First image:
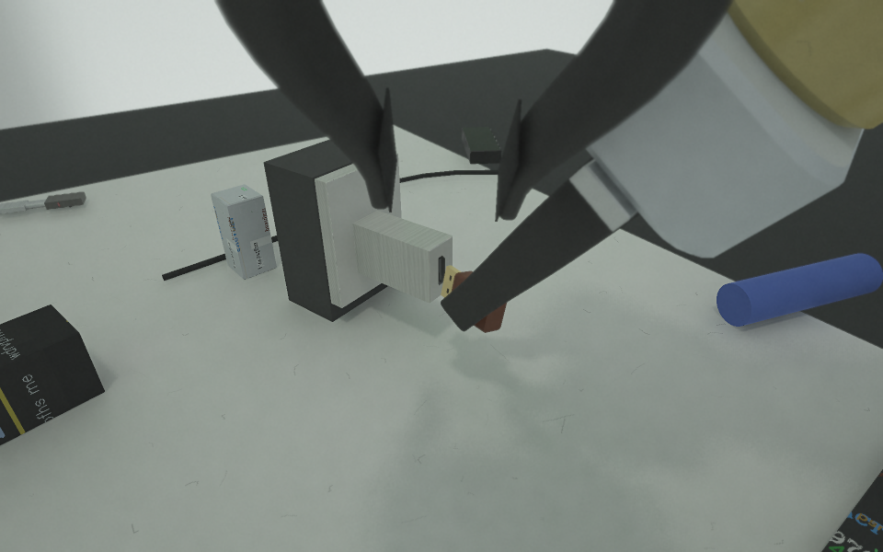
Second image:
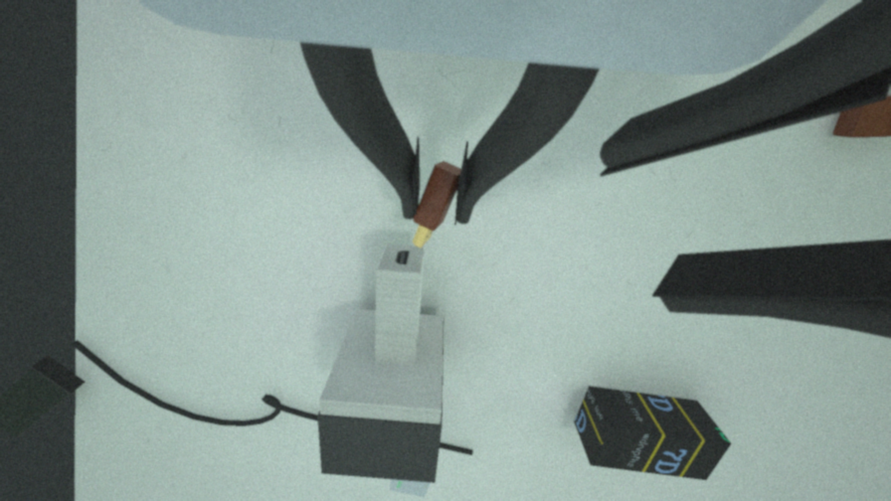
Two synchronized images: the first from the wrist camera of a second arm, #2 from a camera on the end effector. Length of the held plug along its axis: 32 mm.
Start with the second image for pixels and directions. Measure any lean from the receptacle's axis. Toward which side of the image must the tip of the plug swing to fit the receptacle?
Right
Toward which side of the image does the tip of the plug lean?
Left
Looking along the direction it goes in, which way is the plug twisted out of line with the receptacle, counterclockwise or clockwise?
It's twisted 14° clockwise out of line.
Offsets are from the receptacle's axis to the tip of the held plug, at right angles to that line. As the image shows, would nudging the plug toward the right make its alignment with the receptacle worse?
Yes
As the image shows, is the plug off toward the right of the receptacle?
Yes
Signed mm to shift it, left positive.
7.2 mm
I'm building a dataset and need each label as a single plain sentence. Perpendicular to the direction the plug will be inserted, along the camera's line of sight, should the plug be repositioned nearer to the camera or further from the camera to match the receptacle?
It should be repositioned further from the camera.
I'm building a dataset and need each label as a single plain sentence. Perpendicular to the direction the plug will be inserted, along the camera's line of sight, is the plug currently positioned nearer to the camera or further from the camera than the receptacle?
It is positioned nearer to the camera.
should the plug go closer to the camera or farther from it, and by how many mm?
farther from the camera, 2.0 mm
